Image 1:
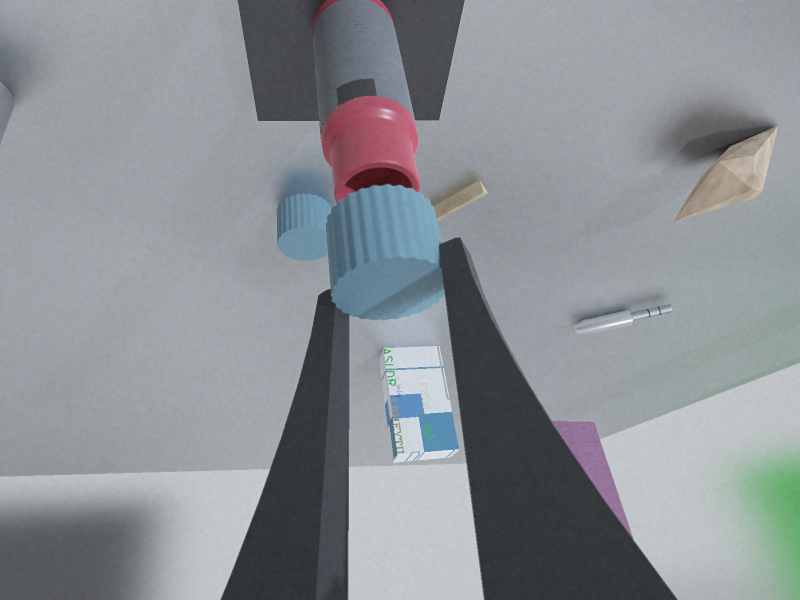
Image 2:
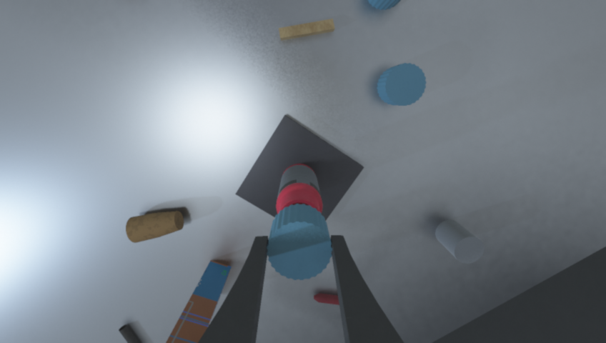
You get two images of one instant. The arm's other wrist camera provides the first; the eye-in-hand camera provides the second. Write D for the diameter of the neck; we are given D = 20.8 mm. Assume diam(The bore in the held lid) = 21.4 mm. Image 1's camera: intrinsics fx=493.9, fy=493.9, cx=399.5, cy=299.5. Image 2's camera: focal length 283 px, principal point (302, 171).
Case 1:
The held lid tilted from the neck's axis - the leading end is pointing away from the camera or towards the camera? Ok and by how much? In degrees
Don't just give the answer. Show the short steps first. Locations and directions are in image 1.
If it were straight, the held lid would be seen about 51° from end-on
It's seen about 51° from end-on
Its tail end leans 51 - 51 = 0°
So: 0°
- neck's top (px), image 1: (377, 193)
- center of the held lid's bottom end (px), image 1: (381, 223)
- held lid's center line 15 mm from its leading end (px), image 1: (389, 278)
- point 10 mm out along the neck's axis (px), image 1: (382, 226)
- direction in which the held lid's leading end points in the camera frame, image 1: [-0.13, -0.86, 0.50]
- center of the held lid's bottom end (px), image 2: (299, 230)
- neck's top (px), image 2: (299, 219)
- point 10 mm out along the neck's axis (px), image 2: (299, 228)
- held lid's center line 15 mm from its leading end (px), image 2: (299, 247)
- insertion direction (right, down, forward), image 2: [-0.02, -0.25, 0.97]
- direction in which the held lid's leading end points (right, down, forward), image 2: [-0.02, -0.25, 0.97]
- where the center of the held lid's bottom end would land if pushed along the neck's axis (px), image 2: (299, 220)
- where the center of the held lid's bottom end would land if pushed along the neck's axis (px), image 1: (376, 191)
